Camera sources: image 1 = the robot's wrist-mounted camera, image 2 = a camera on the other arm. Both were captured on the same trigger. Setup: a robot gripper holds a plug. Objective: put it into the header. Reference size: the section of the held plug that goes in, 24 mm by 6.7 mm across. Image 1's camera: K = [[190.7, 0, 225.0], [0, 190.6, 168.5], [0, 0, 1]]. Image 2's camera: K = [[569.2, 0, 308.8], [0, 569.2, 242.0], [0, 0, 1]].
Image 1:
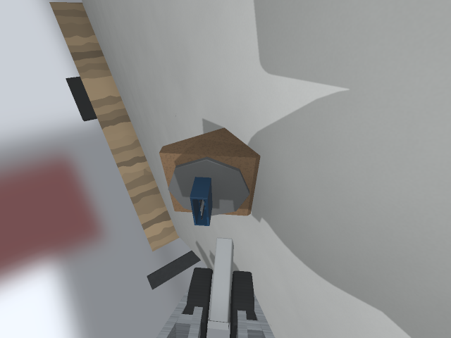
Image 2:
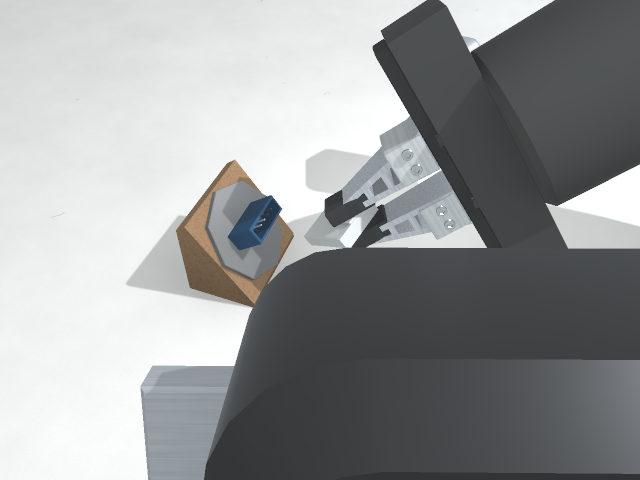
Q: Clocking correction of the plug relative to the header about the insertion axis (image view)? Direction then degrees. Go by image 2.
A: CW 3 deg
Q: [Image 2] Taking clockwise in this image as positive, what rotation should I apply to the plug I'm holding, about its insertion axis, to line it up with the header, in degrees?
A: +3°
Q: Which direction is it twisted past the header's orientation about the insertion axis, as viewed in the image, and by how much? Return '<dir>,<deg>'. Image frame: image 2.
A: counterclockwise,3
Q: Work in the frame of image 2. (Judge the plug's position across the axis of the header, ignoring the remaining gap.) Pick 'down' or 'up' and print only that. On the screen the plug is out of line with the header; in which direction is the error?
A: down
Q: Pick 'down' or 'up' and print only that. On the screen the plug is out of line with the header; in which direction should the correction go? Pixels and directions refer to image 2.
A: up
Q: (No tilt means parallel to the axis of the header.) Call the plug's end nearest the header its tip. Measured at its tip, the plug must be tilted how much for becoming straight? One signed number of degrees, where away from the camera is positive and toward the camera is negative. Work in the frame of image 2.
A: -19°
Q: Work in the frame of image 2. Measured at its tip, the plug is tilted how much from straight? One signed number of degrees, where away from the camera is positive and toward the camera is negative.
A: +19°
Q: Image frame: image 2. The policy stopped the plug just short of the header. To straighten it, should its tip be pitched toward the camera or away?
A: Its tip should be pitched toward the camera.
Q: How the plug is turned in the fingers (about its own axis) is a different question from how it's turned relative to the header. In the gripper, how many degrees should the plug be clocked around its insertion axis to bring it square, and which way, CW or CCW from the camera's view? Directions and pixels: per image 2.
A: 4° CW
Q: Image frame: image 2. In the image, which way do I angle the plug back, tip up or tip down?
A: Tip down
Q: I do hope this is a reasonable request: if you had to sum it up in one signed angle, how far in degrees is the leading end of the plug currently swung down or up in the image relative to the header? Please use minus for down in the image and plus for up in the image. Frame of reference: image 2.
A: +10°
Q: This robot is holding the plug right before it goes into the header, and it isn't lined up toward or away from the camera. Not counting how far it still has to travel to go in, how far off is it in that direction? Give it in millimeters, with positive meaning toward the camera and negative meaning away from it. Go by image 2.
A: -15 mm
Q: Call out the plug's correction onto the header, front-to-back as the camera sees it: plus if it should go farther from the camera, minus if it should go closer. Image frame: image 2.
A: -15 mm
